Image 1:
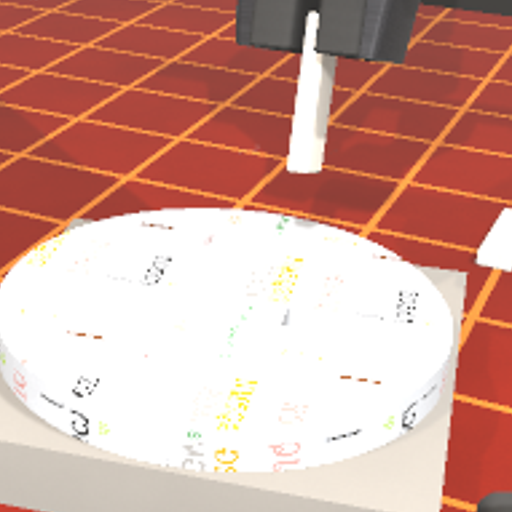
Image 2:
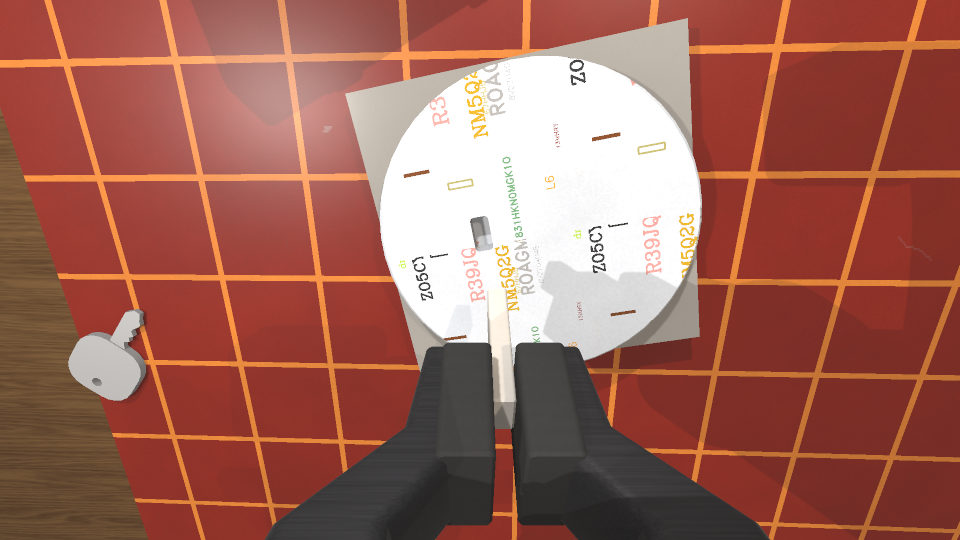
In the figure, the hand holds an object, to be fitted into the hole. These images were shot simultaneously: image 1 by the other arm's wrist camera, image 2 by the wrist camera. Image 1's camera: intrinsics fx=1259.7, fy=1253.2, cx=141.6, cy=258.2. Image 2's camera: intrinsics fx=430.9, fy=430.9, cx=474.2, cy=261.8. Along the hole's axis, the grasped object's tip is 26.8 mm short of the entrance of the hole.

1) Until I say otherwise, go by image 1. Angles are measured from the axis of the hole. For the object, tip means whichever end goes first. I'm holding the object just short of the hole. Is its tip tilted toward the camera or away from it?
Toward the camera.
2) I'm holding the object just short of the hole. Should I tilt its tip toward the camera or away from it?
Away from the camera.
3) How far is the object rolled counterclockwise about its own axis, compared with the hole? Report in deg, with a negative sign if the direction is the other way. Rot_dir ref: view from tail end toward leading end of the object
-11.6
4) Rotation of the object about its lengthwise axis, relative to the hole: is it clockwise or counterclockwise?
clockwise
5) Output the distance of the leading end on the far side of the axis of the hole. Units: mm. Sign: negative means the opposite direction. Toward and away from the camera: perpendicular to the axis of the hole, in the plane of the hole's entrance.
11
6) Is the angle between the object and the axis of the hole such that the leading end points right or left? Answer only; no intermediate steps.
left
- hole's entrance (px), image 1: x=298, y=315
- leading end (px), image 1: x=303, y=172
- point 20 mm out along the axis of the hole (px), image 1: x=306, y=225
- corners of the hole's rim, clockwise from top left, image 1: x=289, y=302, x=315, y=306, x=307, y=329, x=280, y=325
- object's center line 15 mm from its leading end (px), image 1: x=314, y=96
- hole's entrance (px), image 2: x=481, y=233
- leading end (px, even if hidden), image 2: x=496, y=301
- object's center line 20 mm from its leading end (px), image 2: x=500, y=368
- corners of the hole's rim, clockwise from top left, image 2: x=469, y=218, x=487, y=215, x=493, y=249, x=476, y=252
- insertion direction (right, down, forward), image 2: [0.05, -0.32, 0.95]
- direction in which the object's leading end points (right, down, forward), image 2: [0.00, -0.60, 0.80]
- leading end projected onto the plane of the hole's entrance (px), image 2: x=497, y=265
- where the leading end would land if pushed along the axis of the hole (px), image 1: x=293, y=290
